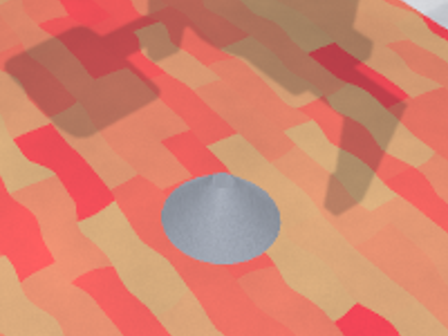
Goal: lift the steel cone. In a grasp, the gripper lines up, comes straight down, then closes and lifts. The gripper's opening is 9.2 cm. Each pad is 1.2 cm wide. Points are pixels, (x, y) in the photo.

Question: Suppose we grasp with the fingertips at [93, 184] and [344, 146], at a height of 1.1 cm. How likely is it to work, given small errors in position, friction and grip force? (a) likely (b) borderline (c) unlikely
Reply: c
